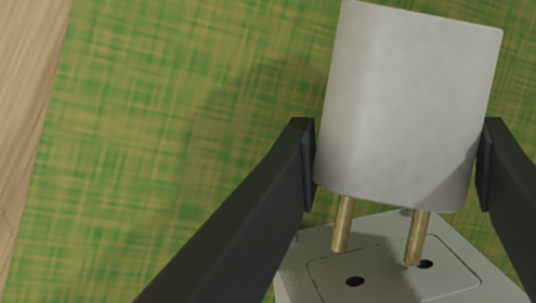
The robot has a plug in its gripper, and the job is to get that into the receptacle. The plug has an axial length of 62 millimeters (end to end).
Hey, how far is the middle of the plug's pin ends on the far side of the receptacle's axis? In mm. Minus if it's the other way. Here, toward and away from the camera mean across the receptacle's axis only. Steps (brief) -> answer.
Tip at (374, 257), receptacle at (390, 272)
Gap along the axis ≈ 4.3 mm
Pushed straight in, it lands at (375, 272)
Its miss has a component of 1.3 px away from the camera
Scale that way ≈ 2.06 px/mm
Offset = 1.3 / 2.06 = 0.6 mm
So: 0.6
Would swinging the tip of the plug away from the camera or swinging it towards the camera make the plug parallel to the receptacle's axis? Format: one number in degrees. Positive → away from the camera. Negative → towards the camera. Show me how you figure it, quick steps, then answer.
If it were straight, the plug would be seen about 61° from end-on
It's seen about 66° from end-on
Its back end leans 66 - 61 = 5° away from the camera, so its tip points towards the camera
So: 5
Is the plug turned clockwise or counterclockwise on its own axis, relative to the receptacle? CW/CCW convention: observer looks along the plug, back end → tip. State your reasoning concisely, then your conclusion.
Across its tip, its midline runs from (329, 249) to (419, 265)
Matched to the receptacle, that would run from (331, 256) to (415, 257)
So it's rolled about 22° clockwise
So: Clockwise
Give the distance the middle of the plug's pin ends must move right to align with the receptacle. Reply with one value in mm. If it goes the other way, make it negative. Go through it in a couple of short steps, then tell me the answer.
Tip at (374, 257), receptacle at (390, 272)
Gap along the axis ≈ 4.3 mm
Pushed straight in, it lands at (375, 272)
Its miss has a component of 15.0 px left
Scale that way ≈ 3.9 px/mm
Offset = 15.0 / 3.9 = 3.8 mm
So: 3.8
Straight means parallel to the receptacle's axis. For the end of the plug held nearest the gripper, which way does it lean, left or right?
right
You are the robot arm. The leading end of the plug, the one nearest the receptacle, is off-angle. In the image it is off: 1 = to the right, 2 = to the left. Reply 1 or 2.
2
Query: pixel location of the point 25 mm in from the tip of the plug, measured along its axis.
(393, 164)
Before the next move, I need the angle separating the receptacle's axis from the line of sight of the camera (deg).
59
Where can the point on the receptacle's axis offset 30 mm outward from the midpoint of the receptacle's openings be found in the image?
(384, 162)
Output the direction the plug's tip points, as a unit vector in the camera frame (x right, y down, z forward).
[-0.19, 0.97, 0.18]
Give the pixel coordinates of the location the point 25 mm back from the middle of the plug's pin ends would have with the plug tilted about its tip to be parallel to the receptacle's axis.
(369, 165)
